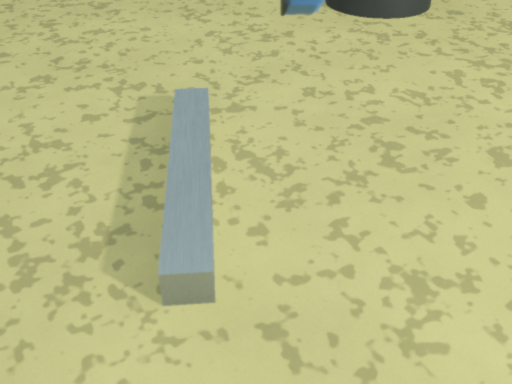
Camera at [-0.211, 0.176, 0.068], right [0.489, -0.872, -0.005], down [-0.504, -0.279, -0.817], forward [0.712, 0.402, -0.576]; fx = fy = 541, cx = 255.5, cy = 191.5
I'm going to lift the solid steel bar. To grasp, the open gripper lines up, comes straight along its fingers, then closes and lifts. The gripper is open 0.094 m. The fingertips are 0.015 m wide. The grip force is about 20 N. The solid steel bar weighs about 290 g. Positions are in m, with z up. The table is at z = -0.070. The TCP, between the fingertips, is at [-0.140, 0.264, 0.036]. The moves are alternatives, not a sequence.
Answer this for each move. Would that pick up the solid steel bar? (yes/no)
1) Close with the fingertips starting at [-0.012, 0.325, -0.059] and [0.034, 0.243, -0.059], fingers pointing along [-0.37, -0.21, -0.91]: no
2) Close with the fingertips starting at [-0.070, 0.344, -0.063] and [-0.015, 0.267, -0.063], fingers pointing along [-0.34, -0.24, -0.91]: yes
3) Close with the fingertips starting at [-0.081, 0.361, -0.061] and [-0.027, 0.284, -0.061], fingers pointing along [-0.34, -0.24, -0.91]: yes
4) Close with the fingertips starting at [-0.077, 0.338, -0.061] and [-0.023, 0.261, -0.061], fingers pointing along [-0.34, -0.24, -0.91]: yes
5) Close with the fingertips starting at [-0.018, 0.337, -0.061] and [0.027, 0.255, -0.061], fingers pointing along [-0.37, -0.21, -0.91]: yes
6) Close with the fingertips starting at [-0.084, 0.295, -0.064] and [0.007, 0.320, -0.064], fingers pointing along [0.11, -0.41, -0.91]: no
